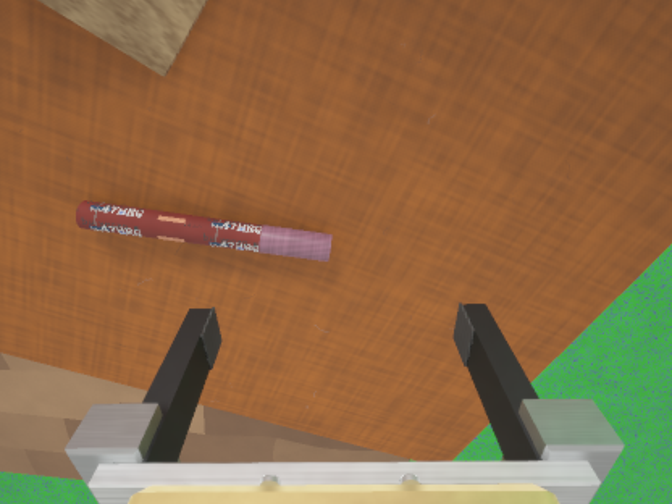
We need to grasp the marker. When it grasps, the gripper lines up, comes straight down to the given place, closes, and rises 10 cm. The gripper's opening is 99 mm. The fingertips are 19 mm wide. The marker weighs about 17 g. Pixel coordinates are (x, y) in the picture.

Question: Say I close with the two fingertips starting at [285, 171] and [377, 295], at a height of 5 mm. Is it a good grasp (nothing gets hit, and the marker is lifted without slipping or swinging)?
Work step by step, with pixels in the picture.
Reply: Way in: clear.
The fingers overlap it by 12 mm from their tips.
They meet a corner or a slope.
That's too steep for friction to hold.
Answer: No.
